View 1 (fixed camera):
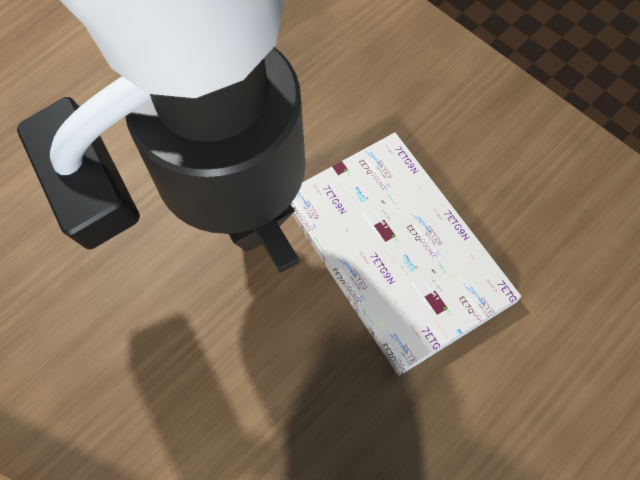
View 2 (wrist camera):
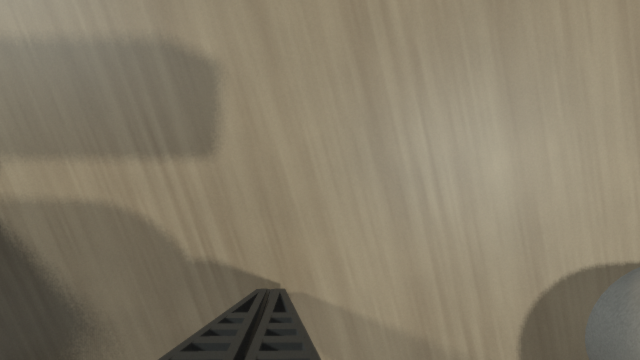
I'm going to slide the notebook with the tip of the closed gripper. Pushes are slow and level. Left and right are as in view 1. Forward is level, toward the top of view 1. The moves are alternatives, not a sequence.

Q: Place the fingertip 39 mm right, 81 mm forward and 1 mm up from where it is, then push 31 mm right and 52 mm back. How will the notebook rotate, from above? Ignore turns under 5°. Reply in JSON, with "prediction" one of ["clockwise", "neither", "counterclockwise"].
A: {"prediction": "neither"}

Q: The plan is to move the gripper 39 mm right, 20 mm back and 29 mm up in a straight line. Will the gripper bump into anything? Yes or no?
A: No

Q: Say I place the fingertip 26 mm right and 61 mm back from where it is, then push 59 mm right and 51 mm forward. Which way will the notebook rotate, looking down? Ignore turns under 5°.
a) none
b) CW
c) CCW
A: a

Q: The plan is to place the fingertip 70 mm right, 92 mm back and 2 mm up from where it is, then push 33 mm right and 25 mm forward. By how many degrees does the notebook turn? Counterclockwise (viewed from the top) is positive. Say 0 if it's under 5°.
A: 14

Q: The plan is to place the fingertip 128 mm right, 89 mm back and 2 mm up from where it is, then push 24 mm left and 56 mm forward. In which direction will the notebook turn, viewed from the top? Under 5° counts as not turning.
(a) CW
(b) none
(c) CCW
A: b

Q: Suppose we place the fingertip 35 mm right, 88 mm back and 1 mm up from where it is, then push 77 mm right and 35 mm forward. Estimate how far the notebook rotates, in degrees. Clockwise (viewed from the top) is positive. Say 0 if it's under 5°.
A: -23

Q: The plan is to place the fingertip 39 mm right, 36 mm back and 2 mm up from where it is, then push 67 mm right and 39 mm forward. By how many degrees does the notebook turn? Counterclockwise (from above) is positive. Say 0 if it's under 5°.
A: 0

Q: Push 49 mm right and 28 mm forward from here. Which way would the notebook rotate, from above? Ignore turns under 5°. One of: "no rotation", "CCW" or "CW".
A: CW

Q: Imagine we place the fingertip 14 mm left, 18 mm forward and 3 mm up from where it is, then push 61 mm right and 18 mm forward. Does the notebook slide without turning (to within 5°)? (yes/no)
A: no

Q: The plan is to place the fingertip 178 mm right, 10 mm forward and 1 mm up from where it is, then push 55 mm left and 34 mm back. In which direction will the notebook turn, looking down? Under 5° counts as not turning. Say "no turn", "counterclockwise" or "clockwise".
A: clockwise

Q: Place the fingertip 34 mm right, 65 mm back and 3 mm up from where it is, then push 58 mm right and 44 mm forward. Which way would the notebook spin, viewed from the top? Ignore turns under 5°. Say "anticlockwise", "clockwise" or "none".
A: anticlockwise

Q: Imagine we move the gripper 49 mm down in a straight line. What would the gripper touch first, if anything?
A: The table

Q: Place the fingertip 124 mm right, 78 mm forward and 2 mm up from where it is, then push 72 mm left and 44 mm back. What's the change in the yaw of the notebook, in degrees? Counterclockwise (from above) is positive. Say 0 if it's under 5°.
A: 34

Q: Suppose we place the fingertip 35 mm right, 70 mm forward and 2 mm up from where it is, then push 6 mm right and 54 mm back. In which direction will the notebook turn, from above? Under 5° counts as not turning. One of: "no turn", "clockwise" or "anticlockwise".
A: anticlockwise

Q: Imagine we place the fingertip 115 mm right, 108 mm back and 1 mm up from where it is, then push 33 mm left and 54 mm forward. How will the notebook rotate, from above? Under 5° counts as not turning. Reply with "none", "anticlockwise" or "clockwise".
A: clockwise

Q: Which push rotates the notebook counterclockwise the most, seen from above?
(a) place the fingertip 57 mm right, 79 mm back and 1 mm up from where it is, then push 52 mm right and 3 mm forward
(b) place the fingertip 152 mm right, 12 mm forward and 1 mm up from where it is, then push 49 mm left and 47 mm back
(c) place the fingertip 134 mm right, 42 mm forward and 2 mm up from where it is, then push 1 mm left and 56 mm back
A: (a)

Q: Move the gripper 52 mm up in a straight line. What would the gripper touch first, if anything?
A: Nothing
